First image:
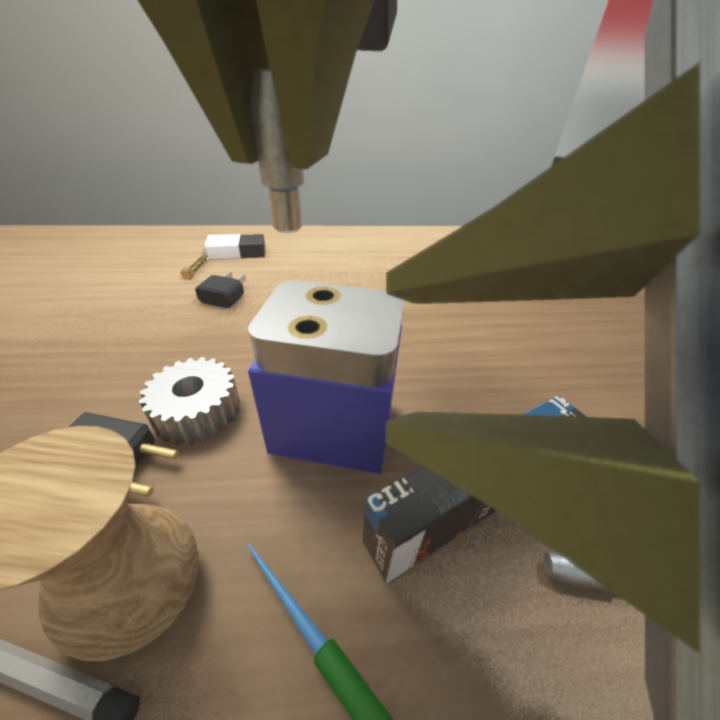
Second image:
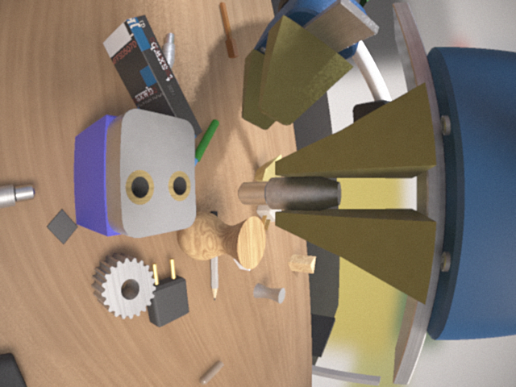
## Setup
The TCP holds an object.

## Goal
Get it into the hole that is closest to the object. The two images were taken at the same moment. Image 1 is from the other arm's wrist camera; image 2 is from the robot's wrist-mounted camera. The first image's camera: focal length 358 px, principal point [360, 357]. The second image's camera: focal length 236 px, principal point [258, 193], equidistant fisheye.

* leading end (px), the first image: [288, 229]
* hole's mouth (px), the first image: [307, 326]
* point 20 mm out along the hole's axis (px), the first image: [304, 280]
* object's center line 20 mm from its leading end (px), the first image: [280, 159]
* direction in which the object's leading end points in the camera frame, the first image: [-0.03, 0.75, 0.66]
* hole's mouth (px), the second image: [179, 186]
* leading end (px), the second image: [242, 193]
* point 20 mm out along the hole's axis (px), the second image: [208, 185]
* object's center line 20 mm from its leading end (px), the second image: [287, 193]
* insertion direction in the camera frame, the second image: [-0.86, 0.00, 0.50]
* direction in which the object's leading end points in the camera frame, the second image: [-0.87, 0.00, 0.49]
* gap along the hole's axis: 37.5 mm
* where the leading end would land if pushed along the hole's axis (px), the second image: [181, 193]
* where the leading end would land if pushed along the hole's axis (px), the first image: [297, 326]

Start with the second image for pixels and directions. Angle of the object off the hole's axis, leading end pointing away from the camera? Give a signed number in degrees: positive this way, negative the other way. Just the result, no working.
-1

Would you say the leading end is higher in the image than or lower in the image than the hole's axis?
lower

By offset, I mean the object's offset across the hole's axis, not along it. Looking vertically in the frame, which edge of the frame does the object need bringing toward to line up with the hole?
The top edge
